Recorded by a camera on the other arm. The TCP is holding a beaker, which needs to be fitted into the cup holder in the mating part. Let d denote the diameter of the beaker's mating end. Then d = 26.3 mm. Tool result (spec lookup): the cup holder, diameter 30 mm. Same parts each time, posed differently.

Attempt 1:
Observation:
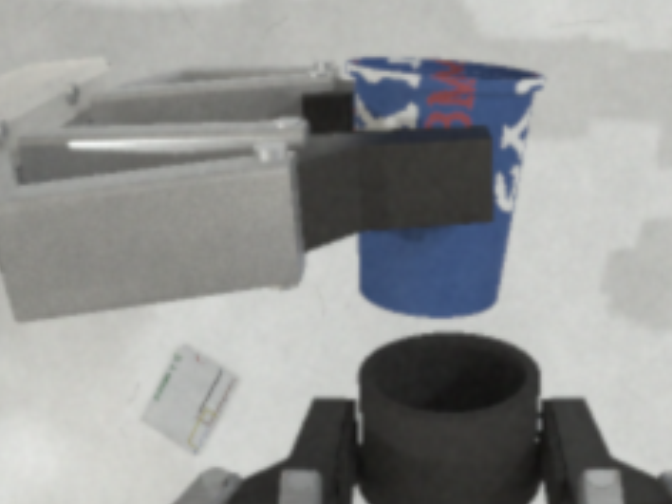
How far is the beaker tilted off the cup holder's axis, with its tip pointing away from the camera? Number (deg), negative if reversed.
-3

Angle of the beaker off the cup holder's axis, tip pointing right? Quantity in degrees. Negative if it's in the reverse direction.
-4
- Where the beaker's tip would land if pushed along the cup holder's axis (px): (428, 364)
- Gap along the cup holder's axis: 15.7 mm

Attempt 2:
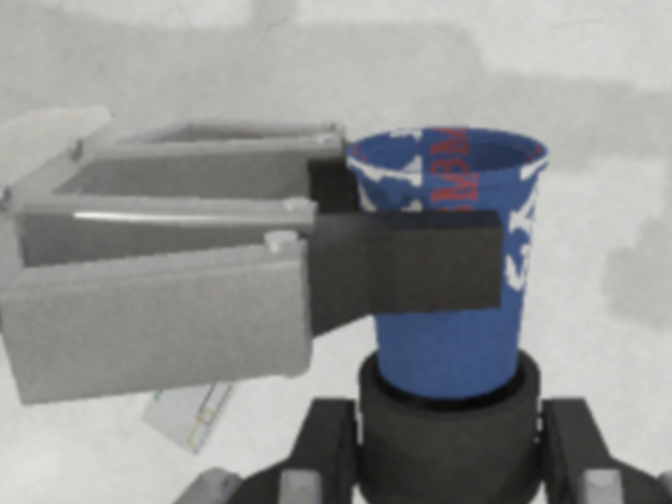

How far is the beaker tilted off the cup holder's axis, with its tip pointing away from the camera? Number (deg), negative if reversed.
0

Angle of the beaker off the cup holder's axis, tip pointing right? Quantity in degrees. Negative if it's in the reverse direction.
0
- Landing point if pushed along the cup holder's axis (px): (447, 372)
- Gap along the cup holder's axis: 2.1 mm

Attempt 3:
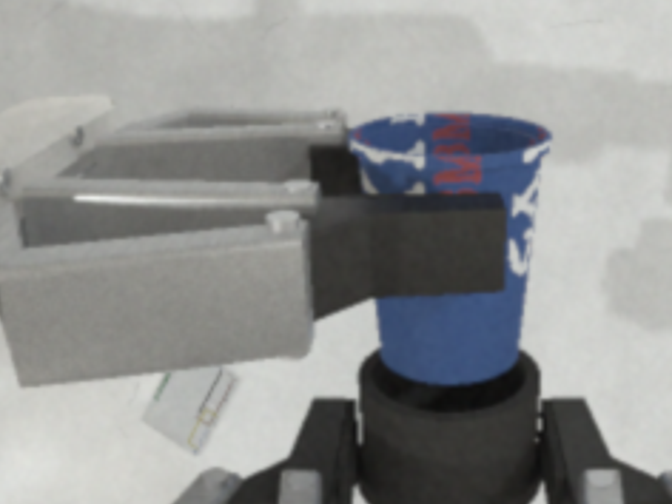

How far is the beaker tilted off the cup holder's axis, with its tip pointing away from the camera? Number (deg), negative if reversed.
0

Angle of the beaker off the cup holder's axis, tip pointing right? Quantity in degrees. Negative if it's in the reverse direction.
0
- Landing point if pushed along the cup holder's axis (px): (449, 372)
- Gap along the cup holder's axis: 4.9 mm

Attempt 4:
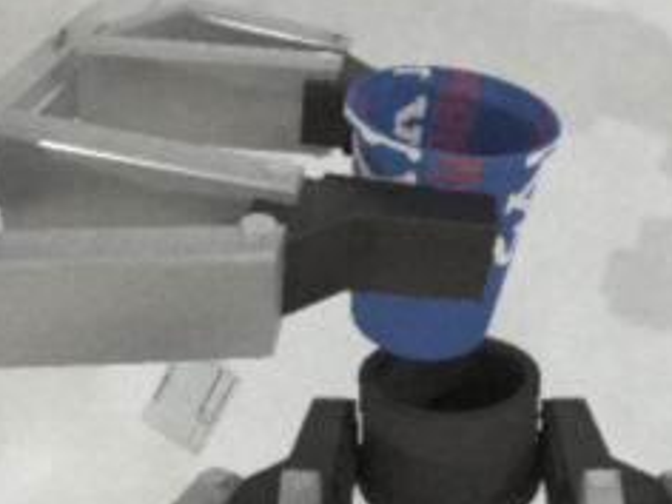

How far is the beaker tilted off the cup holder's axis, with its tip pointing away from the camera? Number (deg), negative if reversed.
13

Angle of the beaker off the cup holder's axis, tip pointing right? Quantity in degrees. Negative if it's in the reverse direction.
-8
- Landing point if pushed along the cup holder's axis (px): (420, 372)
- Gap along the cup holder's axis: 12.7 mm

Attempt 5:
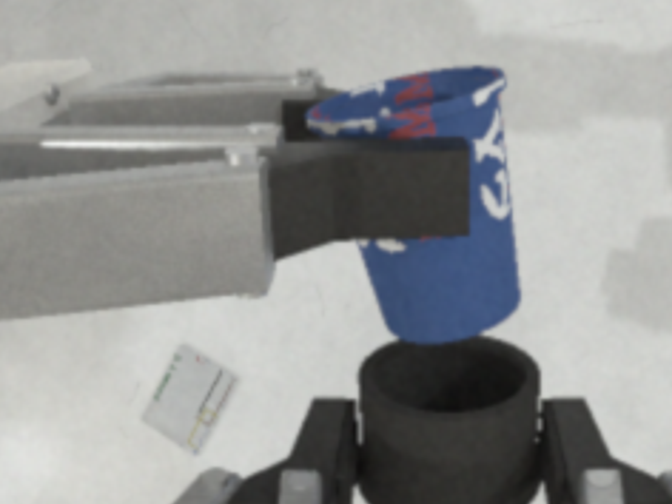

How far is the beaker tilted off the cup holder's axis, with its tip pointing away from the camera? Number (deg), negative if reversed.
1

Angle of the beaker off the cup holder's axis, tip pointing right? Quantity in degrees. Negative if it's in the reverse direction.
12
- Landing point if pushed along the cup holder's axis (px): (452, 366)
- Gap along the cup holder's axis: 12.7 mm
